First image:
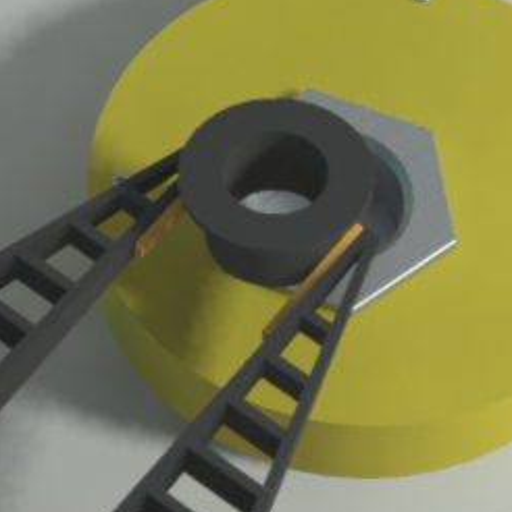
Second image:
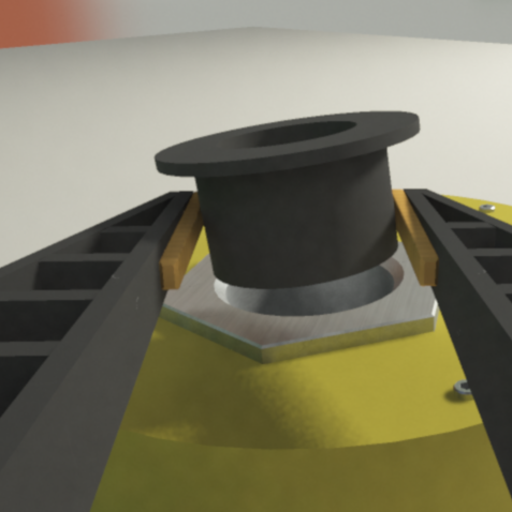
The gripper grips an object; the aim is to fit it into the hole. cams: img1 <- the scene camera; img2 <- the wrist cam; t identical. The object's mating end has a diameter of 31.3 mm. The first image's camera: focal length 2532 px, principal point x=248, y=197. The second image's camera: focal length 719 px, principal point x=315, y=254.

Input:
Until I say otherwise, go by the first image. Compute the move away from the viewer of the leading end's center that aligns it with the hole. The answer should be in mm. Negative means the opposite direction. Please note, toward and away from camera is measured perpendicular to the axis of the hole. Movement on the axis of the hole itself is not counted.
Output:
+18.5
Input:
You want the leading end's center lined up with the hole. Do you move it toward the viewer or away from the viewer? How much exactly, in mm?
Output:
Away, 18.5 mm
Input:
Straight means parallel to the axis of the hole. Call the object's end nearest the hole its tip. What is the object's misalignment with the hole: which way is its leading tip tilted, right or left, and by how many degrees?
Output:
Right, 2 degrees
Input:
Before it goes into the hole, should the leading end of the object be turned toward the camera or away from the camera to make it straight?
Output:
away
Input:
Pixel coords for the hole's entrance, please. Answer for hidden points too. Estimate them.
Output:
x=329, y=195
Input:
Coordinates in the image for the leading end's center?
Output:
x=275, y=230
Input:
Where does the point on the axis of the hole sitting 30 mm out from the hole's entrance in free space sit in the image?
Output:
x=337, y=121
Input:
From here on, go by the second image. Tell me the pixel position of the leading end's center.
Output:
x=305, y=255
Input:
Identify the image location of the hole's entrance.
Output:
x=308, y=275
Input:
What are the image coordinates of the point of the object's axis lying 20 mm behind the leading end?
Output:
x=287, y=137
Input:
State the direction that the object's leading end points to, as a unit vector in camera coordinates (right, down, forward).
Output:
[0.14, 0.95, 0.29]
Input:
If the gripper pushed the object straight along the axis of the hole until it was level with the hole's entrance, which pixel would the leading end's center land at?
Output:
x=310, y=322
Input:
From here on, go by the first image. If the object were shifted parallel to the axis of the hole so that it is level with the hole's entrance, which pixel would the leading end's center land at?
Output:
x=273, y=260
